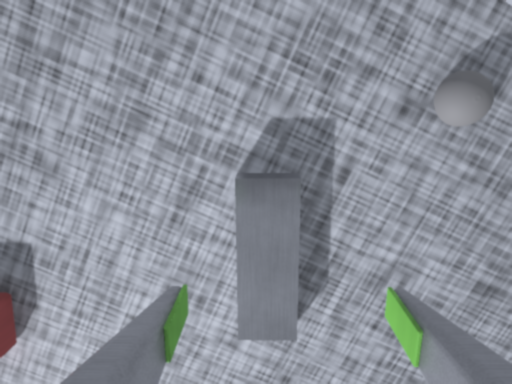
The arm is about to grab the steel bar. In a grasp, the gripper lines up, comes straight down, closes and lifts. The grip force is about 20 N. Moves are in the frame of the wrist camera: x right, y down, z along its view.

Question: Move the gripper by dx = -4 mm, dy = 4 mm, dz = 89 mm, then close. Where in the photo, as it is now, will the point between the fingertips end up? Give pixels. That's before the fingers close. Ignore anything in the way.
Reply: (269, 266)

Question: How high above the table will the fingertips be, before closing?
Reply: 24 mm

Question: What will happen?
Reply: The fingers miss it, and close on air.

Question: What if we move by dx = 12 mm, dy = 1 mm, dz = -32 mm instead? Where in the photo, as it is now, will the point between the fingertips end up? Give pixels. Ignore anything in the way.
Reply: (329, 333)

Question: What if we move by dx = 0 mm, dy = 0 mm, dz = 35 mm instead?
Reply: (280, 279)
